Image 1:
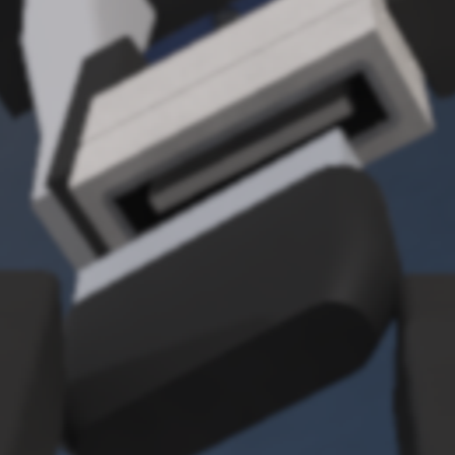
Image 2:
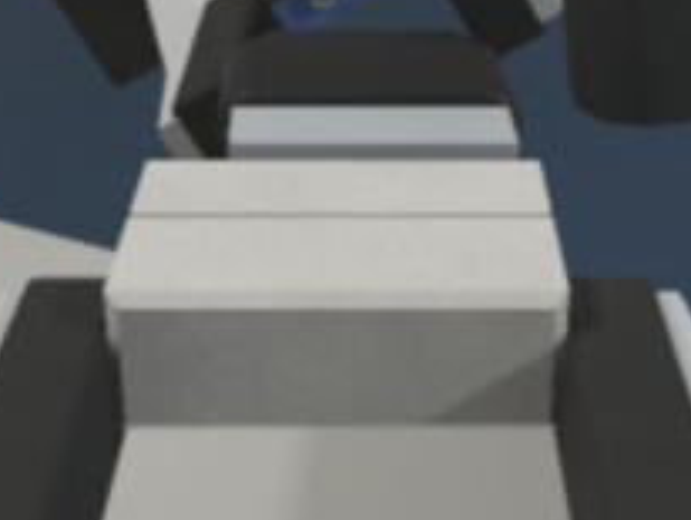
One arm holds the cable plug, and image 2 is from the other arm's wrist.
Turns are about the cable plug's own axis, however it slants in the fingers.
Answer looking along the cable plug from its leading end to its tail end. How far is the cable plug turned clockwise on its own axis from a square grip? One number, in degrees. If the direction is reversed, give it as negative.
31
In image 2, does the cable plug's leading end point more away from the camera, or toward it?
toward
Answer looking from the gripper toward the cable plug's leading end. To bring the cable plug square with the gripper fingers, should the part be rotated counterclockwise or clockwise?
clockwise
